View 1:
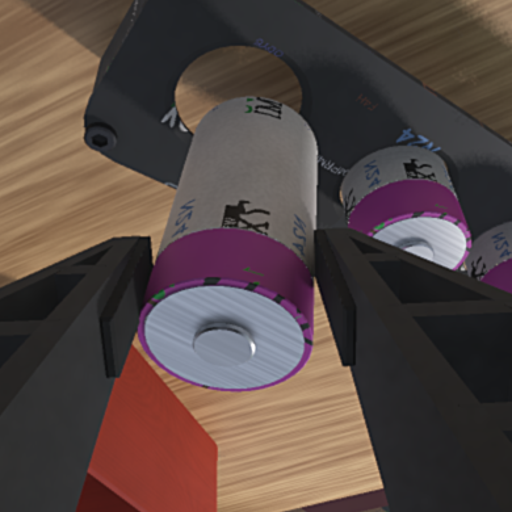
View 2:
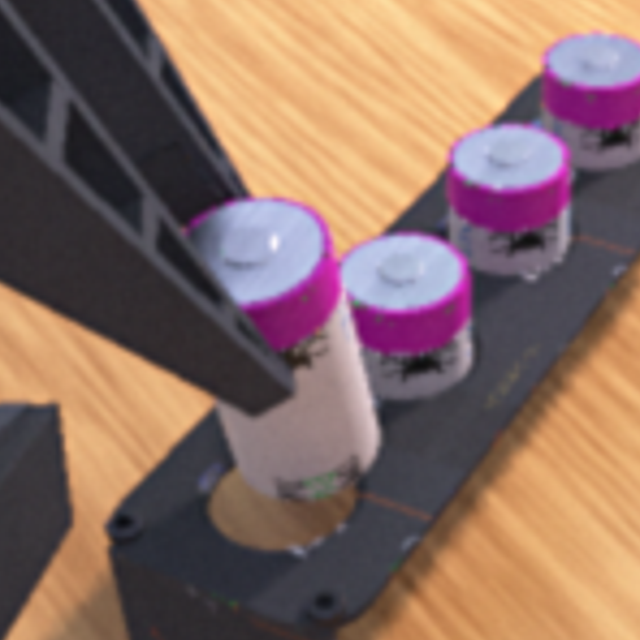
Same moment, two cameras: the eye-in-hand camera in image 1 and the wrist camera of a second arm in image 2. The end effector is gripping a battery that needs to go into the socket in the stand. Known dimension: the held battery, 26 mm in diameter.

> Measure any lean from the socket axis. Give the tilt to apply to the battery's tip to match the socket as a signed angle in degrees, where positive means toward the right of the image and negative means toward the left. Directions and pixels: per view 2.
-6.2°
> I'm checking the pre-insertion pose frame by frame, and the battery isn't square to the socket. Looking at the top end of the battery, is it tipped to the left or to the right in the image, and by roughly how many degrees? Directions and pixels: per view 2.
To the left, about 6.2°
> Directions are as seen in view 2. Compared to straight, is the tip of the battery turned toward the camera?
No
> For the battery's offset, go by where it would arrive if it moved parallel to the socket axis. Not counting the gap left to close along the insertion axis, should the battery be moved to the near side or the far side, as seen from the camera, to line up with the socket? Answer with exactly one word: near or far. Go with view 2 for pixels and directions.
near
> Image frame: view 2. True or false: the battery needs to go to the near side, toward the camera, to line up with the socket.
True
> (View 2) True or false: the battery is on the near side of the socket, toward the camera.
False
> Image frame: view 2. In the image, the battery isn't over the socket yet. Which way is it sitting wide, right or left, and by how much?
Right, 5.7 mm
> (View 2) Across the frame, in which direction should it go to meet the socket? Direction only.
left
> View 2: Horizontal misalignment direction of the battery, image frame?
right
